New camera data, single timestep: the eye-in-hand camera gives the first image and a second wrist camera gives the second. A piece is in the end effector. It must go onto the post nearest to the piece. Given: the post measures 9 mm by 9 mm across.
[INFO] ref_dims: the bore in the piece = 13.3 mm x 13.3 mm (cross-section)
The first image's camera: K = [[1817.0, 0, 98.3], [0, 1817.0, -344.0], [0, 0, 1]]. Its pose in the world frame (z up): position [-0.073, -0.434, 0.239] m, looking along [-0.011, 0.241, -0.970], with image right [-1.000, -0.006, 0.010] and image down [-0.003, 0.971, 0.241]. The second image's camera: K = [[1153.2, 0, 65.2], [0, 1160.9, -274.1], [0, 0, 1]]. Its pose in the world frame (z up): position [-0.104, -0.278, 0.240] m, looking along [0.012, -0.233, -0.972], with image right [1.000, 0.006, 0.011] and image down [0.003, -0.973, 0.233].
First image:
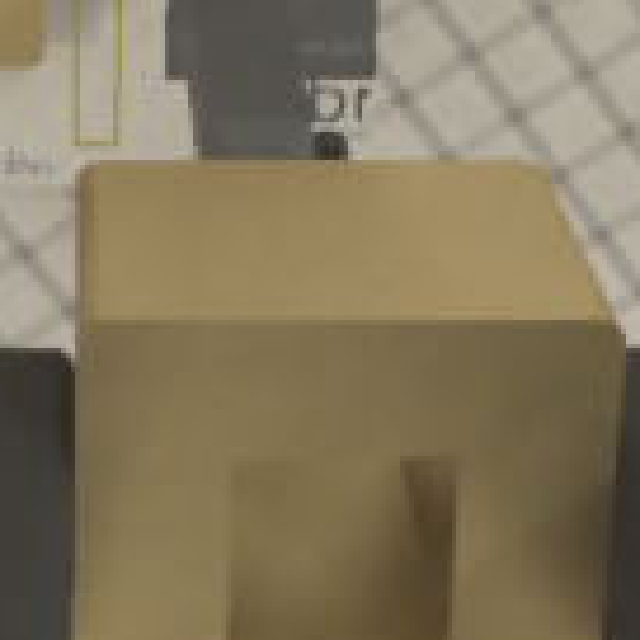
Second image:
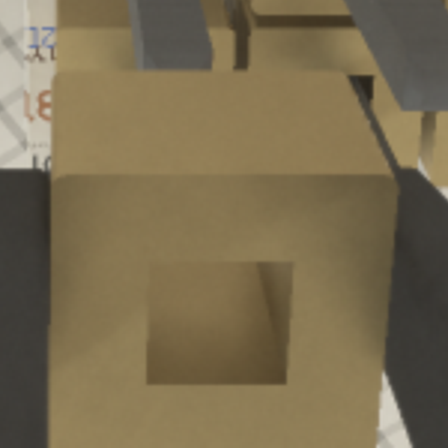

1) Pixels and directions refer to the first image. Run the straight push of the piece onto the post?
Yes. It's lined up and straight, so guide it straight on.
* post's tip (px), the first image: (260, 175)
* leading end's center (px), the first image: (304, 366)
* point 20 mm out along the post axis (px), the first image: (287, 322)
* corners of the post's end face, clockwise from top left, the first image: (228, 146), (293, 146), (291, 205), (226, 205)
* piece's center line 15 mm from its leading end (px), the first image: (334, 519)
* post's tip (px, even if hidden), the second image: (179, 88)
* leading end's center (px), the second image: (195, 200)
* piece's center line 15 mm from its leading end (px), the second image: (214, 300)
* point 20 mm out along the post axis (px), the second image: (198, 185)
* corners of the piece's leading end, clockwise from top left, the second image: (50, 68), (349, 68), (331, 324), (50, 325)
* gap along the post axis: 24 mm
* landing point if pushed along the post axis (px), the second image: (173, 83)
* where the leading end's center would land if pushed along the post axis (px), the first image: (269, 184)
